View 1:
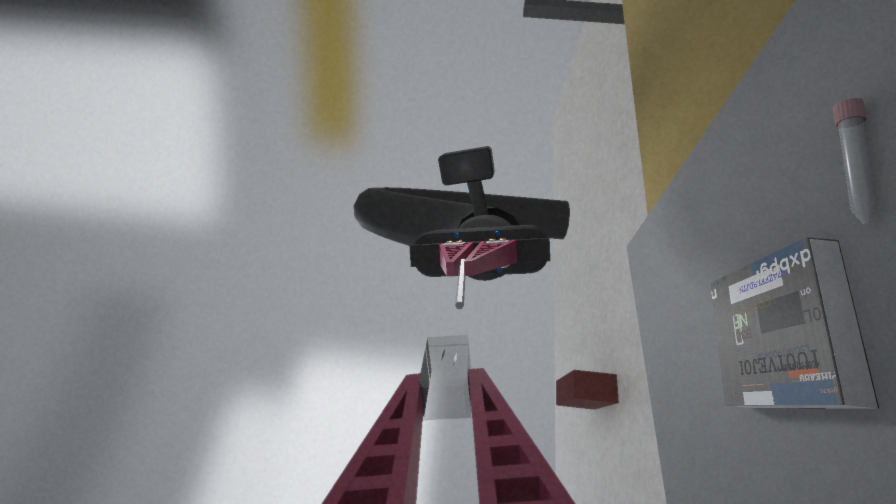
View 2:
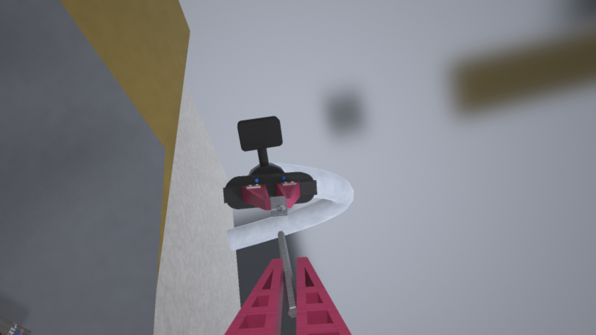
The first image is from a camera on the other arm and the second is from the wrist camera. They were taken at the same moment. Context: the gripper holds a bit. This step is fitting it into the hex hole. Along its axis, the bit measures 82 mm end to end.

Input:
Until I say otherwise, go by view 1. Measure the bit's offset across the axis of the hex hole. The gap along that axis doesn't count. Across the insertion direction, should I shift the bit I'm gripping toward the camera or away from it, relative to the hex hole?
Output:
I should shift it toward the camera.
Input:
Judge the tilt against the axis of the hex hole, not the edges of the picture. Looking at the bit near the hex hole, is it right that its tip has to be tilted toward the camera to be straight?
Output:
No
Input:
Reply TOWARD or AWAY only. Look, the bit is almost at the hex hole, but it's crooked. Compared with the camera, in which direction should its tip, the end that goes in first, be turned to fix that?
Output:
AWAY
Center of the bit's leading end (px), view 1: (459, 305)
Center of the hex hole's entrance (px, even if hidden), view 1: (449, 352)
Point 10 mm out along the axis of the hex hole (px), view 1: (450, 338)
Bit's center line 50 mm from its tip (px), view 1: (461, 275)
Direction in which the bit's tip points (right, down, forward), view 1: [-0.06, 0.23, -0.97]
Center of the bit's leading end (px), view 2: (281, 233)
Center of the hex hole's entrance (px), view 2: (279, 208)
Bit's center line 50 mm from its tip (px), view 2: (286, 269)
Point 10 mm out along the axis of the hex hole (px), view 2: (279, 210)
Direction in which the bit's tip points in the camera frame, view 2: [-0.11, -0.09, 0.99]
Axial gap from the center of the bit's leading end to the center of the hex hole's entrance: 5.33 cm
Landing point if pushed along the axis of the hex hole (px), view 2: (277, 216)
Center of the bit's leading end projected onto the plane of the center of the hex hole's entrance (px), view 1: (455, 368)
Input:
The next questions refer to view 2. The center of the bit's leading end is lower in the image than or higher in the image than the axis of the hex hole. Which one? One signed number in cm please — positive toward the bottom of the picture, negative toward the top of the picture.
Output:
0.62
